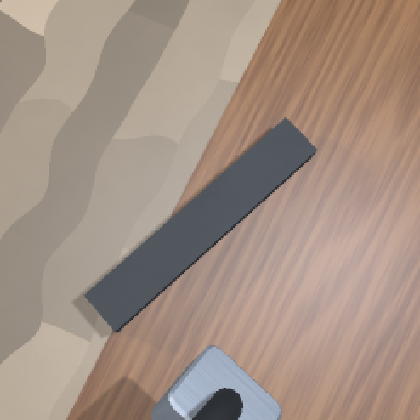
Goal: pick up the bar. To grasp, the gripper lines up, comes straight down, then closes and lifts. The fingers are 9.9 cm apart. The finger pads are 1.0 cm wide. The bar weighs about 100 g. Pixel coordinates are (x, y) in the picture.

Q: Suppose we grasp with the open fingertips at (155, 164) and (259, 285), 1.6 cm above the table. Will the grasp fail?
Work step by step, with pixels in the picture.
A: Way in: clear.
The fingers overlap it by 0.8 cm from their tips.
Width at the pads: 2.8 cm
Once gripped, the pads press on it head-on.
Weight: about 100 g
Center of mass: (202, 223), 0.1 cm horizontally from the middle of where it's gripped
The pads can hold that.
Answer: No
